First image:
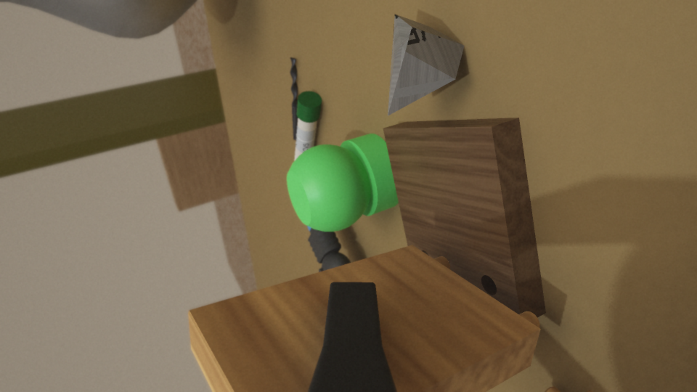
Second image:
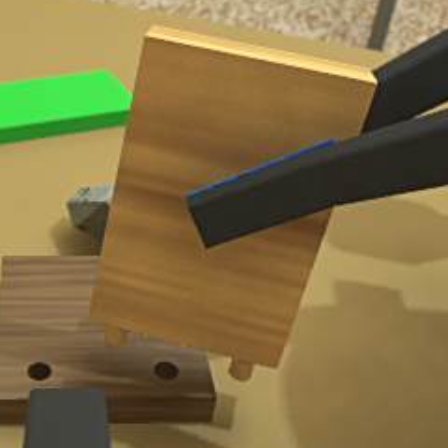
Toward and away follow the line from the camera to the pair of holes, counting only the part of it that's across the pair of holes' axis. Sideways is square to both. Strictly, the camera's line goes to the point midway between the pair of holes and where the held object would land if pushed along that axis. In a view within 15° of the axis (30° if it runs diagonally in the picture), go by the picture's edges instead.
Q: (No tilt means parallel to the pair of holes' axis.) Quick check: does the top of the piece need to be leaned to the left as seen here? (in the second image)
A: Yes.
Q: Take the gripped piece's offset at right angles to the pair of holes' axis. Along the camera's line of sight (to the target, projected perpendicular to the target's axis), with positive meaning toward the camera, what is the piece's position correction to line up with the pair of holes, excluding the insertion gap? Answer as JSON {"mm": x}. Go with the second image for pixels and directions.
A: {"mm": 4}
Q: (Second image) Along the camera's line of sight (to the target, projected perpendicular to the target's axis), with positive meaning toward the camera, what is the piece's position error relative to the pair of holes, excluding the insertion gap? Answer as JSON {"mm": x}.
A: {"mm": -4}
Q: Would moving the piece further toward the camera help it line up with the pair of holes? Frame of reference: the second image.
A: Yes
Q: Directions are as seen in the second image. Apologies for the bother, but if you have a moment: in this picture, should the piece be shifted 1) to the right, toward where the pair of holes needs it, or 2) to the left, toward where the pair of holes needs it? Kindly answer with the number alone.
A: 2
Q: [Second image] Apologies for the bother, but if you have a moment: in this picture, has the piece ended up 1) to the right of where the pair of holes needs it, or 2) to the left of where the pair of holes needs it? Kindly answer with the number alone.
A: 1
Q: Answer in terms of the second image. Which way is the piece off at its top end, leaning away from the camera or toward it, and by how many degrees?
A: Away from the camera, 11°
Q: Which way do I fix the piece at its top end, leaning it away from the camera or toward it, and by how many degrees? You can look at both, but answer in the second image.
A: Toward the camera, 11°
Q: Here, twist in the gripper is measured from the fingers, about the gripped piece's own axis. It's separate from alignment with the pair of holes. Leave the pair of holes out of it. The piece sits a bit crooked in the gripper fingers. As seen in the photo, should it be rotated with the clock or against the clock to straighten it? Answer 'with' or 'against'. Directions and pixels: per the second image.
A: against
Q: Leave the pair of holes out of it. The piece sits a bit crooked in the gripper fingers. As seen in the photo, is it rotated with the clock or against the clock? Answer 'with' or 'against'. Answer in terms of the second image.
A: with
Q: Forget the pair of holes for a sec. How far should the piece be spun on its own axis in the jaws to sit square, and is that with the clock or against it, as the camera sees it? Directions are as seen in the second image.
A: 7 degrees against the clock
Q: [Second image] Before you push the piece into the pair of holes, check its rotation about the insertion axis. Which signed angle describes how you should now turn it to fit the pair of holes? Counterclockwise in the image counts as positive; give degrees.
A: +16°
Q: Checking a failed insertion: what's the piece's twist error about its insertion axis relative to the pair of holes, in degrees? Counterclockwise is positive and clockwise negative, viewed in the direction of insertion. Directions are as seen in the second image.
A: -16°
